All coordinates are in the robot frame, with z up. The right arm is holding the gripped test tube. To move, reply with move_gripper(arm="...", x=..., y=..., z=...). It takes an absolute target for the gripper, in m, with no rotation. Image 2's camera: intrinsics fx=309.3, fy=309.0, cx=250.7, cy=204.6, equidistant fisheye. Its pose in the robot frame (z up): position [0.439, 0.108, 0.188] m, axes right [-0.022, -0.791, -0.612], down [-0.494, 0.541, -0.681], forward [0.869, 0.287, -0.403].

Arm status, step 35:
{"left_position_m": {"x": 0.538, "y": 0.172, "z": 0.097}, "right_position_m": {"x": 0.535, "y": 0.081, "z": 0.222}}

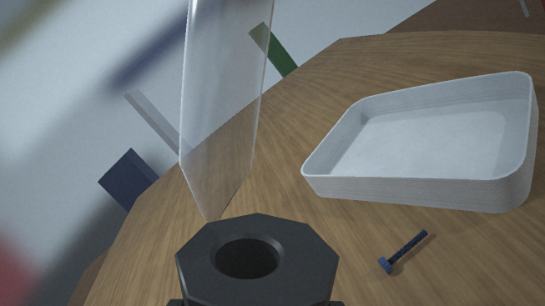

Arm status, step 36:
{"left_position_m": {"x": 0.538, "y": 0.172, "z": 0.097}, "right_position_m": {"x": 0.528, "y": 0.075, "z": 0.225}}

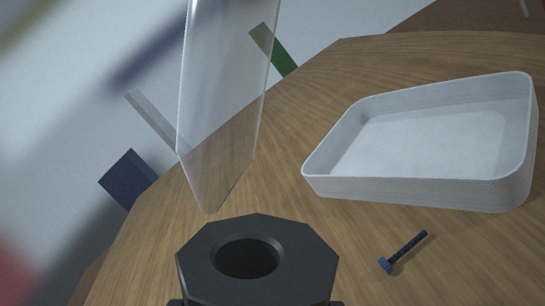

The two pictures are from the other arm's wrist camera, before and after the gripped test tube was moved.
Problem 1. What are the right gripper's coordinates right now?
{"x": 0.528, "y": 0.075, "z": 0.225}
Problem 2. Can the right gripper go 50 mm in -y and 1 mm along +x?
move_gripper(arm="right", x=0.529, y=0.025, z=0.225)
